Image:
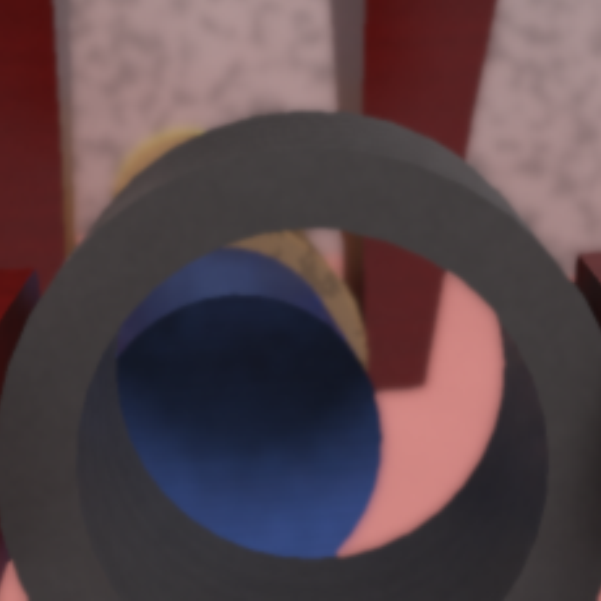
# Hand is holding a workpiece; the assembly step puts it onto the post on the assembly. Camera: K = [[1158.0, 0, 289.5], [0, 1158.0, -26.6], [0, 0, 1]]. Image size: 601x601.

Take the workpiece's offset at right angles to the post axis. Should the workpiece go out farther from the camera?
Yes

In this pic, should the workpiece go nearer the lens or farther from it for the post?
Farther

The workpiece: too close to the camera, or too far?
Too close

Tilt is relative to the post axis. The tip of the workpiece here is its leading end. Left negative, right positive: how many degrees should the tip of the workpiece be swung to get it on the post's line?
-8°

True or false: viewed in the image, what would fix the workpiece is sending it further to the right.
False

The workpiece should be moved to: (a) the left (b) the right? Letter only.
a

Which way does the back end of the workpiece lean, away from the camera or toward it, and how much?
Away from the camera, 3 degrees.

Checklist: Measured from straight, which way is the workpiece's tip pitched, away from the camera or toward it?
The tip is pitched 3° toward the camera.
